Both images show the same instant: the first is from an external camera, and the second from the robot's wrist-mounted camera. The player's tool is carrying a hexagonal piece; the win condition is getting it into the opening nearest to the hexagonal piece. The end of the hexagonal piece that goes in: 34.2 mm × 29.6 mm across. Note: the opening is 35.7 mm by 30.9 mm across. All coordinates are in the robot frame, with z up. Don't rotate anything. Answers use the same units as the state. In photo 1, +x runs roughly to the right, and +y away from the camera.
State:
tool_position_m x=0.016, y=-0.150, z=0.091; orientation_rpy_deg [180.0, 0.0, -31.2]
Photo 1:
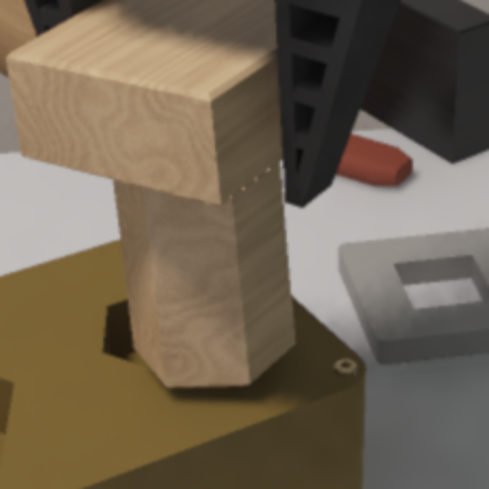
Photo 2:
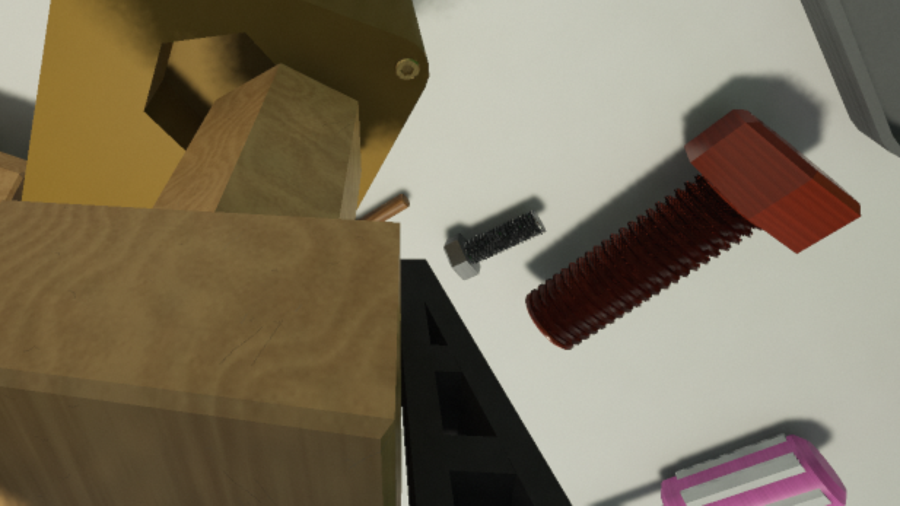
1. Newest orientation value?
[180.0, 0.0, -31.2]
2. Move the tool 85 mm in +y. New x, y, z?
x=0.016, y=-0.065, z=0.091
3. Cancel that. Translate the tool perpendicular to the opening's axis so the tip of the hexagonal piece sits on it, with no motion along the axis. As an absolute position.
x=0.006, y=-0.137, z=0.091
